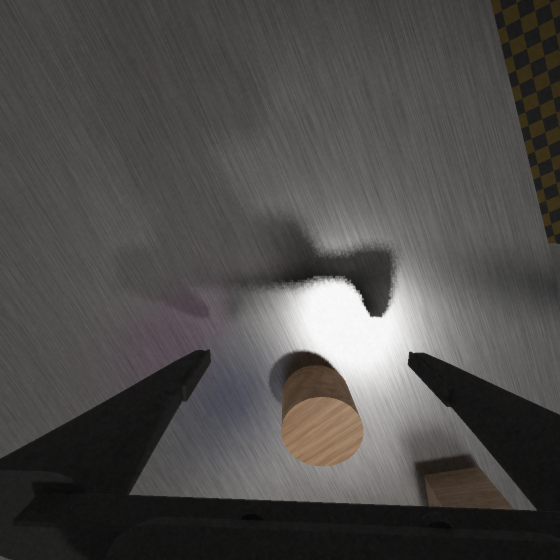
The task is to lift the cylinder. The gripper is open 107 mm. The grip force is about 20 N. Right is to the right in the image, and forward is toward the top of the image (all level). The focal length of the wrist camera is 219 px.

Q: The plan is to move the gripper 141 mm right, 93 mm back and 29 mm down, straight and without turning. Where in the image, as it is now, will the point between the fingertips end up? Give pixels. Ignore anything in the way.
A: (494, 455)

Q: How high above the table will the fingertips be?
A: 4 mm

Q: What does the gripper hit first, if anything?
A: The cylinder
